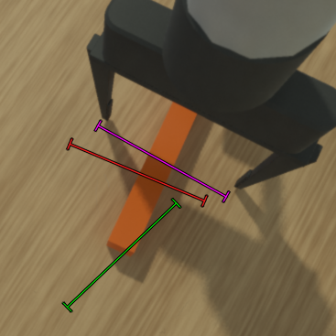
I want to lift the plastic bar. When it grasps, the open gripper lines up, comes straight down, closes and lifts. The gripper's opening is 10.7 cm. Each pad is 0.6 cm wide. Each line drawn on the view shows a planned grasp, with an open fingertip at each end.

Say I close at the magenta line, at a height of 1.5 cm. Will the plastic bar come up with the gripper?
Yes.
